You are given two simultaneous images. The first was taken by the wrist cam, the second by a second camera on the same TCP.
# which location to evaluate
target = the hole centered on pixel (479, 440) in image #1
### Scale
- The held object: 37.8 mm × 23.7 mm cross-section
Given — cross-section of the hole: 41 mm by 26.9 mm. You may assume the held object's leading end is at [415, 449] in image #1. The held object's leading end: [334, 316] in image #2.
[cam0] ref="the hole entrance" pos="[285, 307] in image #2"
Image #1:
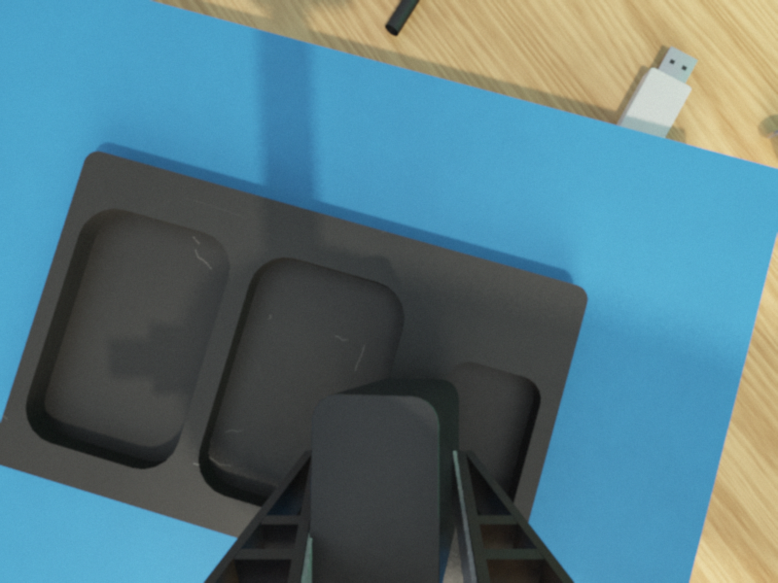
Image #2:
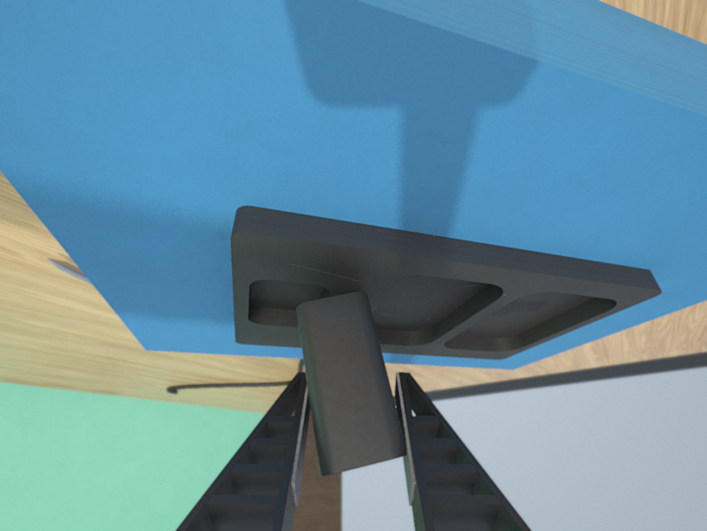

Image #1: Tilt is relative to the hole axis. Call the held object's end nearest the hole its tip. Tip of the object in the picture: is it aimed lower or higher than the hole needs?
lower

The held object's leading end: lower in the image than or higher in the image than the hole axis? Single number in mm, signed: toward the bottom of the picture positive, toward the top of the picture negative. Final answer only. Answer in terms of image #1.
1.3

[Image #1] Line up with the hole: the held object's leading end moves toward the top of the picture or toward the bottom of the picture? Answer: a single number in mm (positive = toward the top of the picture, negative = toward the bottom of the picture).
1.3

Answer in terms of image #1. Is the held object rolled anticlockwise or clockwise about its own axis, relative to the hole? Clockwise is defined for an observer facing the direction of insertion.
anticlockwise

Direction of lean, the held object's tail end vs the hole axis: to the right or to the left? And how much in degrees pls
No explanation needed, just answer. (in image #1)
11 degrees left

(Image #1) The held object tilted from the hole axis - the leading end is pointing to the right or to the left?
right
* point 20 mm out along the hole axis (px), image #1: [493, 461]
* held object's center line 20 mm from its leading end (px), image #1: [401, 466]
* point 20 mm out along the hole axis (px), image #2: [281, 360]
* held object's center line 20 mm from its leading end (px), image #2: [345, 371]
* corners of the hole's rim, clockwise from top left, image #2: [249, 277], [333, 286], [311, 328], [247, 323]
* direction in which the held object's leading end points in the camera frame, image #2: [-0.21, -0.87, 0.45]
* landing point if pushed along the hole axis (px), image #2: [334, 304]
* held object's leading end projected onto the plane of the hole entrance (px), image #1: [414, 445]
